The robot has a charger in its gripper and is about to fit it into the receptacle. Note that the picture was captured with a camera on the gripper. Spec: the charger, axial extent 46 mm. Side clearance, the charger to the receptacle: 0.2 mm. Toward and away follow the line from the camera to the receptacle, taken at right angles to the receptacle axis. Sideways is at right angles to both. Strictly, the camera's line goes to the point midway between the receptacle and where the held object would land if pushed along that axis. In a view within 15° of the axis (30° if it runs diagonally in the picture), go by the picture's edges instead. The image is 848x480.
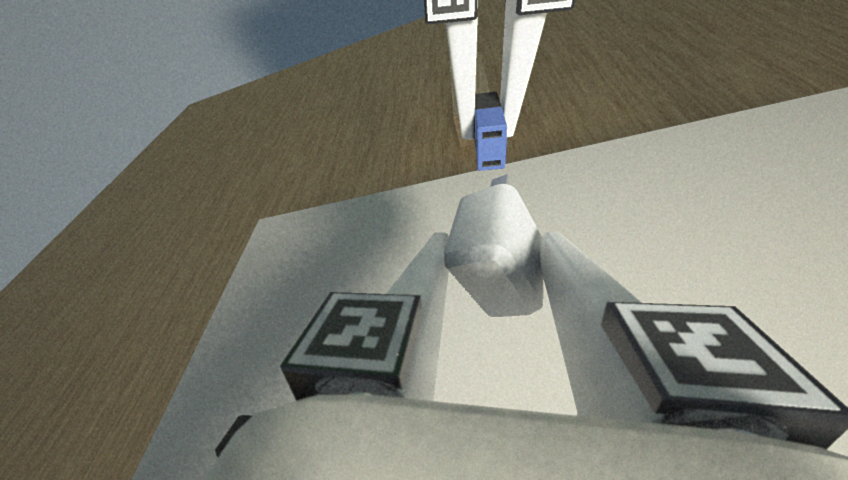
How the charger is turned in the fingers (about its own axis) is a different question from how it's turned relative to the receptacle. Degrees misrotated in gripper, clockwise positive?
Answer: -28°
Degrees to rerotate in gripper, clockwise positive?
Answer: +28°
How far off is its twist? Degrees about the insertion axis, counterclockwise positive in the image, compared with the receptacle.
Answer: +27
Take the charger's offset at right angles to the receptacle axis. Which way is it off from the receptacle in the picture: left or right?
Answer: Right
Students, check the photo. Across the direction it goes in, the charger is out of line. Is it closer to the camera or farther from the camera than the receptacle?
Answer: Farther
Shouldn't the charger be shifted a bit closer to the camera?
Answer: Yes
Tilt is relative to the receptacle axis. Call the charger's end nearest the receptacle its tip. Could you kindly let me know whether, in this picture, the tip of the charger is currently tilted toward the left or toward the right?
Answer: The tip is tilted toward the right.
